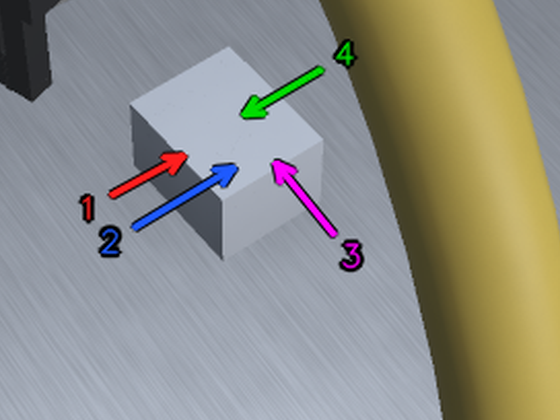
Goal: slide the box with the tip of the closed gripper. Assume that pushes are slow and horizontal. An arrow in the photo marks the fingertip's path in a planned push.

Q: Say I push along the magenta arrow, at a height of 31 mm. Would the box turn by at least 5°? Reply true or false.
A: true
